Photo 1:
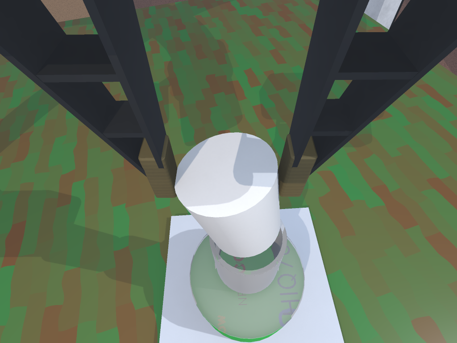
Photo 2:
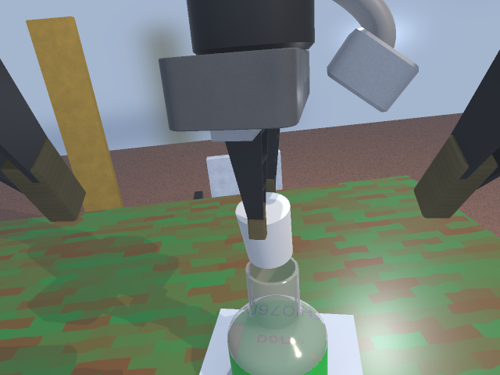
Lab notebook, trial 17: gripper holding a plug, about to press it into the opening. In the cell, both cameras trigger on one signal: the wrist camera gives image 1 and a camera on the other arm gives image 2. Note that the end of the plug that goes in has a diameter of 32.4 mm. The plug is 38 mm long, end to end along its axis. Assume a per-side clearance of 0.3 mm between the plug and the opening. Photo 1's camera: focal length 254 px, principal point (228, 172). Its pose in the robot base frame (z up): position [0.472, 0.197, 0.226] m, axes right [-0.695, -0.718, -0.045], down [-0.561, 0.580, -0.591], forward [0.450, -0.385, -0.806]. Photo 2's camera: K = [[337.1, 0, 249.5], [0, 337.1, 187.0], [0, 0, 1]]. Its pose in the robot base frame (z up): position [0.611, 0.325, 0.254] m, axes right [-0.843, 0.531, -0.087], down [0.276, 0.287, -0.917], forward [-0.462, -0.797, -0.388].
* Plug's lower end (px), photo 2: (270, 251)
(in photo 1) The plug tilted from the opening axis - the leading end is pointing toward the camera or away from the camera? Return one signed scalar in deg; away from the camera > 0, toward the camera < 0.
-1.4
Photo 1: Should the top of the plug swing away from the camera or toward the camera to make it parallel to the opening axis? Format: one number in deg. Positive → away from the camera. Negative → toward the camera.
-1.4
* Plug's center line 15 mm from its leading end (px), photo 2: (267, 235)
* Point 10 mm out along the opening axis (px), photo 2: (270, 255)
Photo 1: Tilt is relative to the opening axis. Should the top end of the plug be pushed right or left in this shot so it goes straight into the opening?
Right.
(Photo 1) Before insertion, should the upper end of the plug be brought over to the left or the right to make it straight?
right
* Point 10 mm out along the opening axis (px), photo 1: (248, 226)
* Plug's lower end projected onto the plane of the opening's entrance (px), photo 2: (271, 268)
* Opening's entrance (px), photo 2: (271, 267)
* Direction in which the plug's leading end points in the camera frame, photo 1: [0.23, 0.61, 0.76]
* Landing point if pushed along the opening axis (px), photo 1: (244, 235)
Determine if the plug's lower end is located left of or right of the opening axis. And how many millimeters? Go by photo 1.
Left, 2 mm
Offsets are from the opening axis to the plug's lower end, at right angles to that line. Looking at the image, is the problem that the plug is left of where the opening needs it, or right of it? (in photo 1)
It's left of it.
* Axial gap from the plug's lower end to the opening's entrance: 14 mm
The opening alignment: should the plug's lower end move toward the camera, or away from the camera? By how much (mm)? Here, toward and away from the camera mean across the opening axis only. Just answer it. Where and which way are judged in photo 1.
0 mm
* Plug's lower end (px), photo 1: (244, 222)
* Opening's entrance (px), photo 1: (247, 235)
